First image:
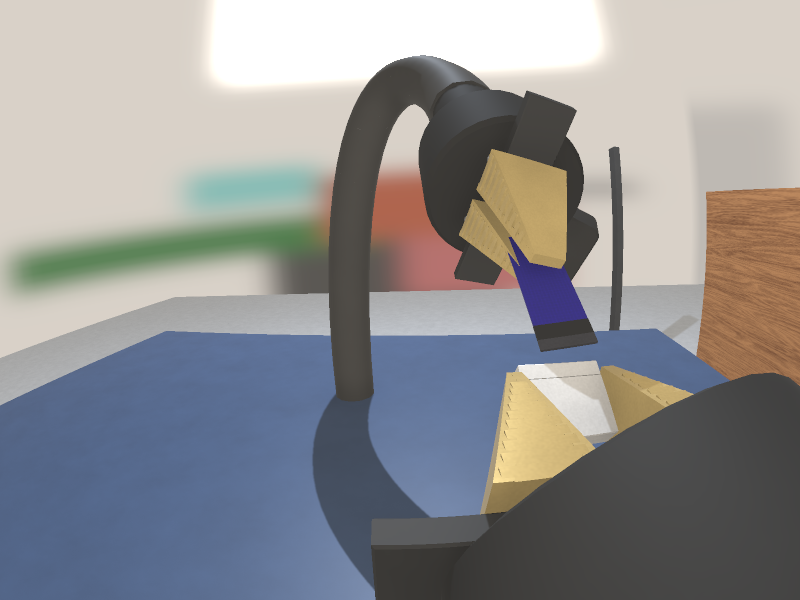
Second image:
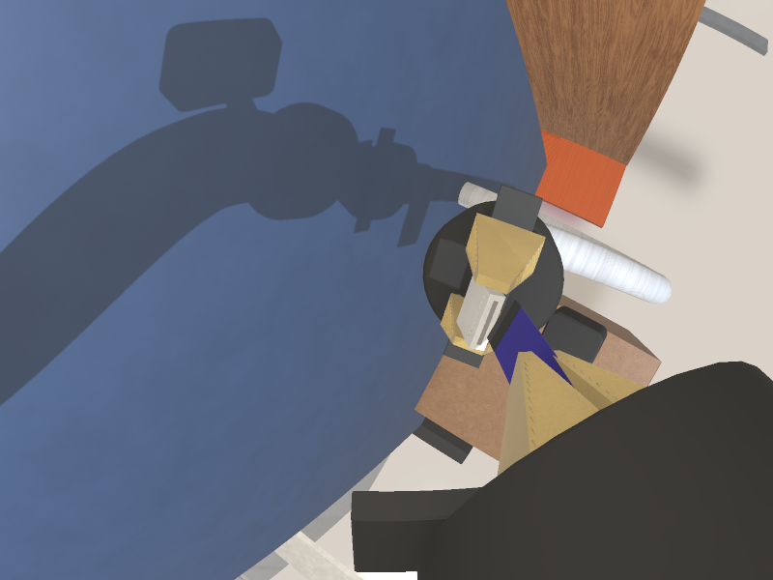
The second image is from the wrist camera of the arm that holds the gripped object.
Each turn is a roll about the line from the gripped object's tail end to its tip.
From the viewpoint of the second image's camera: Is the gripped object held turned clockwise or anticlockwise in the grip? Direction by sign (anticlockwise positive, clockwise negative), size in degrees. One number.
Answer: -21
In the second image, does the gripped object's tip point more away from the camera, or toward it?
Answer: away
